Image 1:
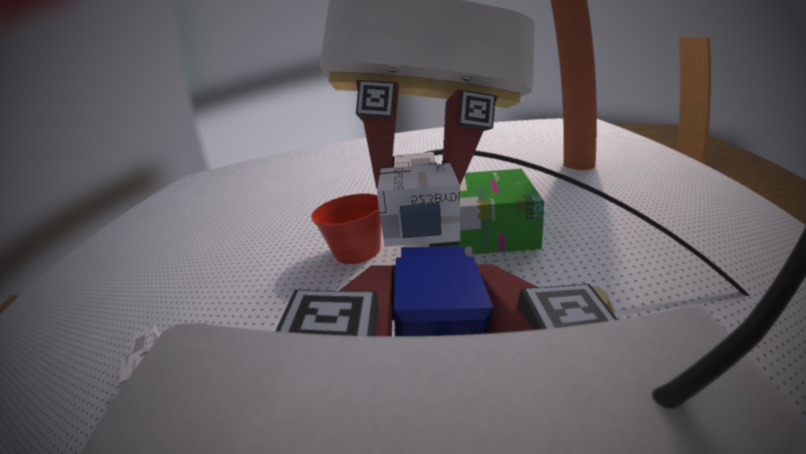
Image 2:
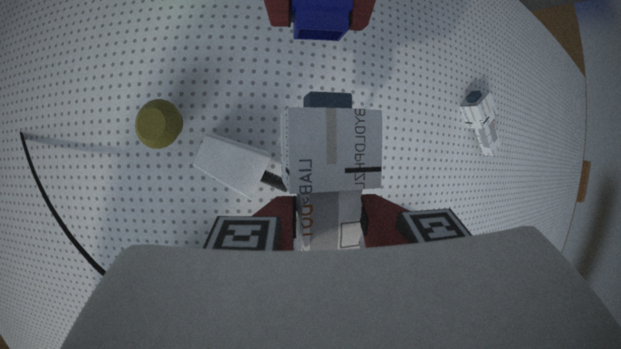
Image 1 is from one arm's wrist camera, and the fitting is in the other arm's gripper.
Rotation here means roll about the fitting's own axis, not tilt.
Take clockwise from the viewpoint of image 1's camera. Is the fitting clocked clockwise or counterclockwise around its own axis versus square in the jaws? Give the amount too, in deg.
10° counterclockwise
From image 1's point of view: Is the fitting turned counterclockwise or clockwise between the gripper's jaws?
Counterclockwise
